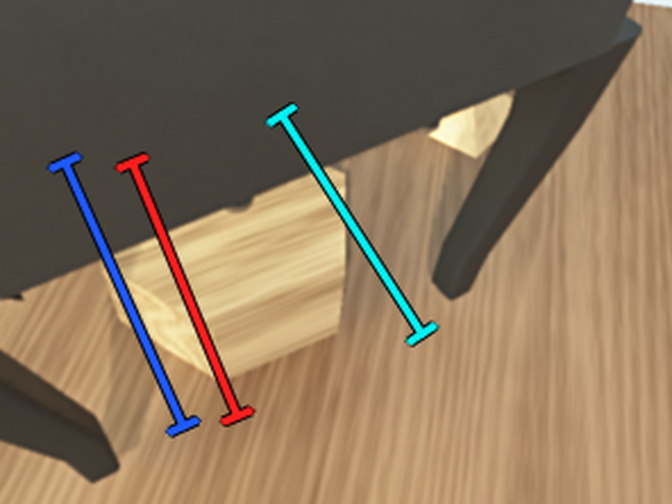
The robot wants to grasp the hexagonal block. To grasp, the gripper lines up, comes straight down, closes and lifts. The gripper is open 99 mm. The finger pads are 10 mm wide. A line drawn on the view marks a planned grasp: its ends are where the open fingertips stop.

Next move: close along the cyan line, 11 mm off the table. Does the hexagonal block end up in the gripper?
No
